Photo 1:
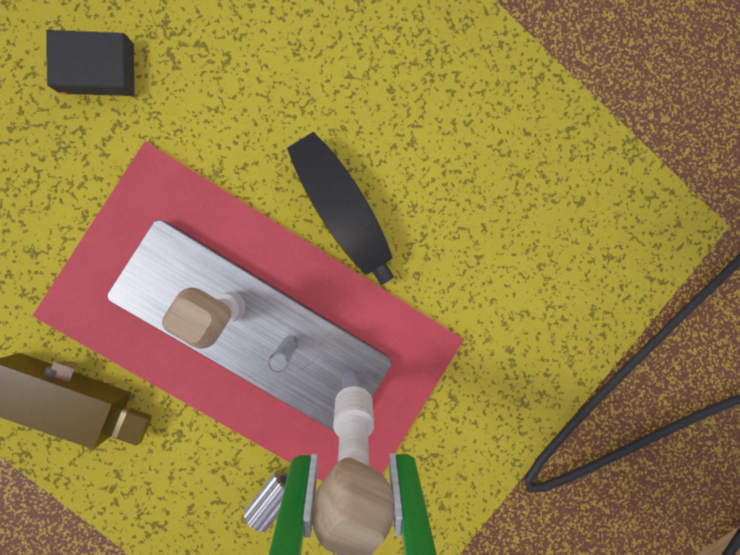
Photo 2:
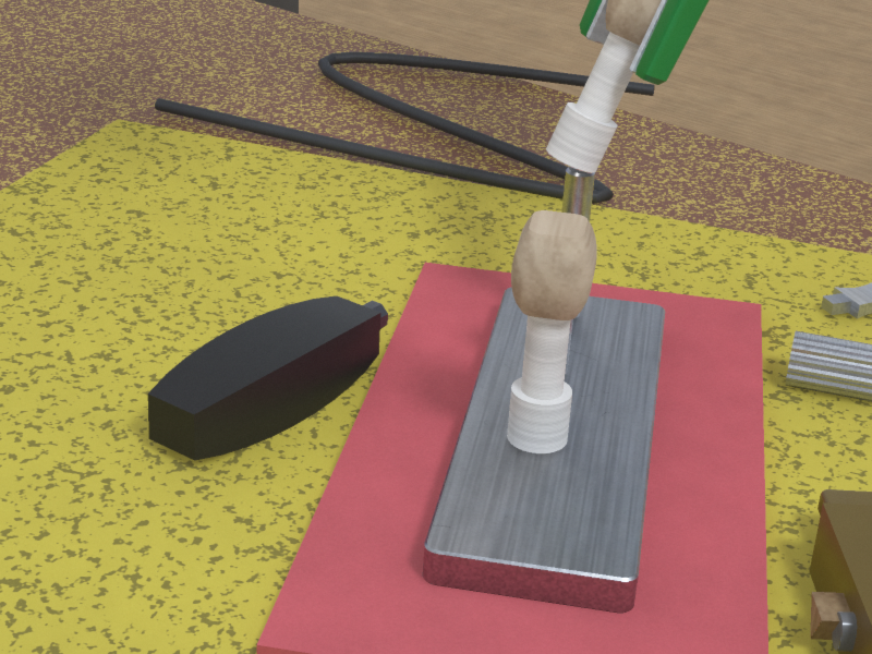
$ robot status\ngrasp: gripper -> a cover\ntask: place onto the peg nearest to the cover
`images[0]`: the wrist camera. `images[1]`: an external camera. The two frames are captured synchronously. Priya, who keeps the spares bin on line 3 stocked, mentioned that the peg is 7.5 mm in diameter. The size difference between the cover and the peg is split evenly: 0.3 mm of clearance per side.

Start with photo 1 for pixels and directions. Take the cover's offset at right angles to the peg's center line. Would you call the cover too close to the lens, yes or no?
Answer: Yes

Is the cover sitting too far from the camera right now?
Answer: No

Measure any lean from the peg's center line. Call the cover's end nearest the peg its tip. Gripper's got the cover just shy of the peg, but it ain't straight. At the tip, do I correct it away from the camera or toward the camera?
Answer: Away

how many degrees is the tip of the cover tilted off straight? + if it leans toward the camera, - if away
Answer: +20°

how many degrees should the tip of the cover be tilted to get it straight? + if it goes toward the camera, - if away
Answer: -20°

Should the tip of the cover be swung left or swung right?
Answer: It should be swung left.

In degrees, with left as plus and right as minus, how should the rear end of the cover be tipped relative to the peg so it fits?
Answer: -5°

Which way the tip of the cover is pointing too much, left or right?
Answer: It points too much to the right.
